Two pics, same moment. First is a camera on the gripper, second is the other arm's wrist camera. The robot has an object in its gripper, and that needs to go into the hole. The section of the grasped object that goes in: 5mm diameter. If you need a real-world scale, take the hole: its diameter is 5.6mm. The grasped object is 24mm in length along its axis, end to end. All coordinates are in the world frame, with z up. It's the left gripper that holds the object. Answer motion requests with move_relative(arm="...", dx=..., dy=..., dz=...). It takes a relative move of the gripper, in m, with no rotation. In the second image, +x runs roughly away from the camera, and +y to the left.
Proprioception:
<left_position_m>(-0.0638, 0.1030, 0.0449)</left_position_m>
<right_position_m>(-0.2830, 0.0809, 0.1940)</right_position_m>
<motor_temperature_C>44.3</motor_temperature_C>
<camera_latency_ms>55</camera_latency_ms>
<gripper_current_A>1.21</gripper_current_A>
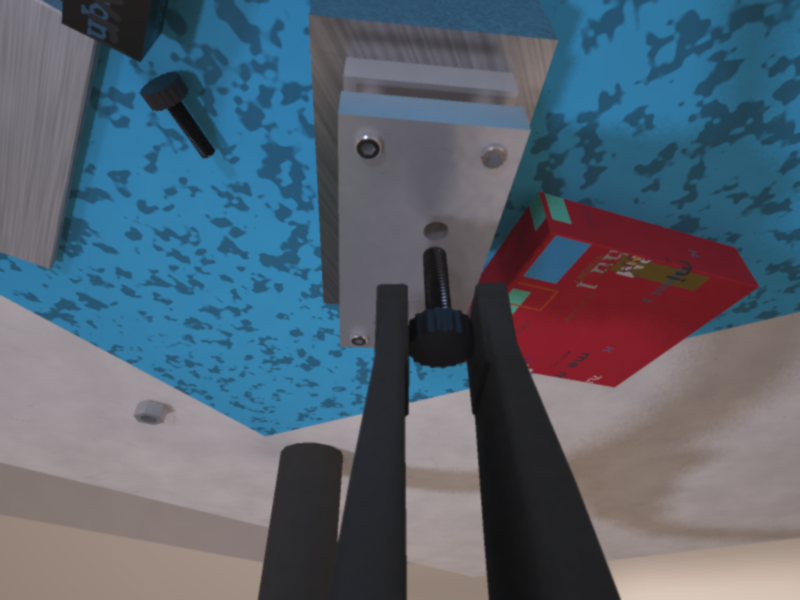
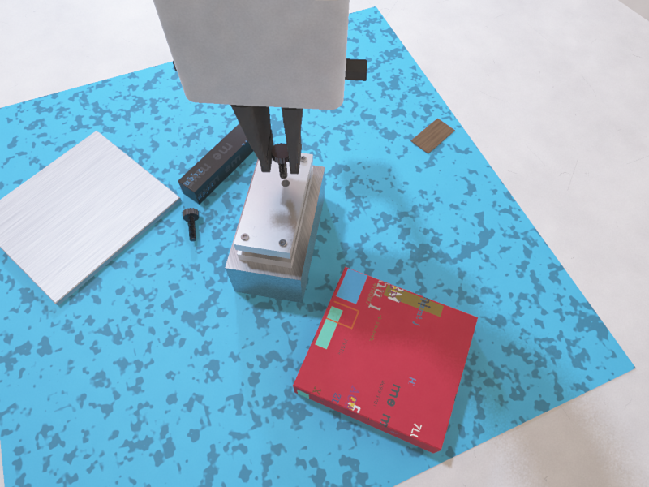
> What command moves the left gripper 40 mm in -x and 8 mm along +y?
move_relative(arm="left", dx=-0.0400, dy=0.0080, dz=0.0000)
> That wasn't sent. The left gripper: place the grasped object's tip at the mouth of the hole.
move_relative(arm="left", dx=-0.0004, dy=-0.0007, dz=-0.0073)
